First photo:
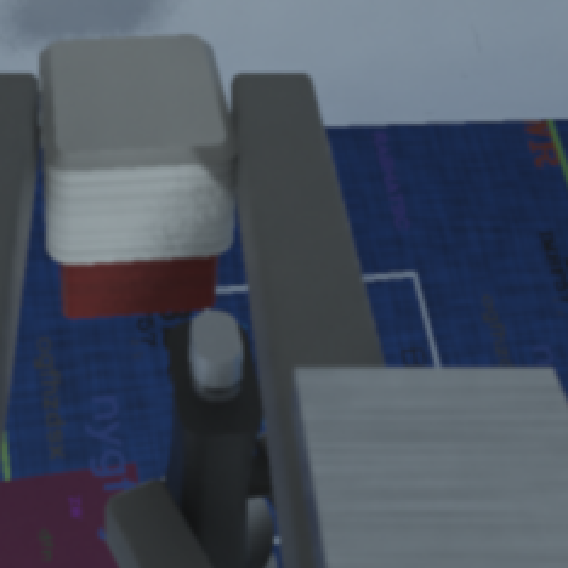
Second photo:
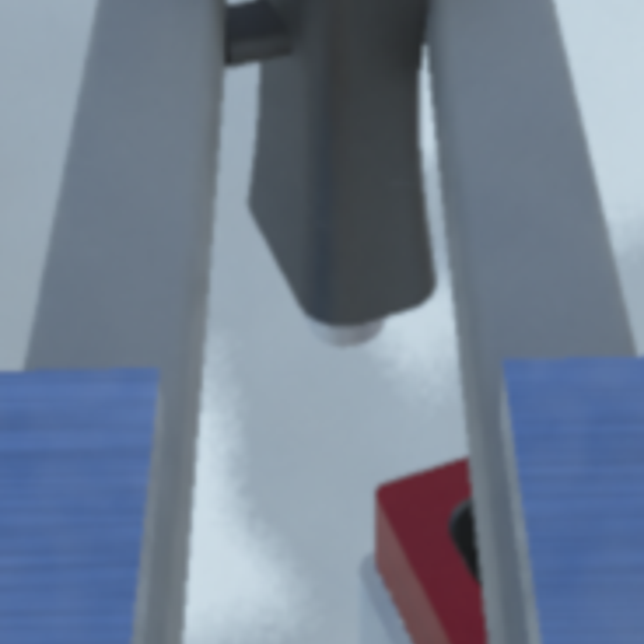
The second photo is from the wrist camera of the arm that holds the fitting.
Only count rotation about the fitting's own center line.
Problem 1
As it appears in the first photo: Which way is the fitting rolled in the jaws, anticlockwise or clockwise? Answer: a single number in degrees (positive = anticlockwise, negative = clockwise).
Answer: -20
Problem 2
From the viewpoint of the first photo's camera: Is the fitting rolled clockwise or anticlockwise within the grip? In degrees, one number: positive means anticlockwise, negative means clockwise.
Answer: -20
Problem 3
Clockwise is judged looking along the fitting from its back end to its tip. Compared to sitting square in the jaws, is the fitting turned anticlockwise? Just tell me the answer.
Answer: yes
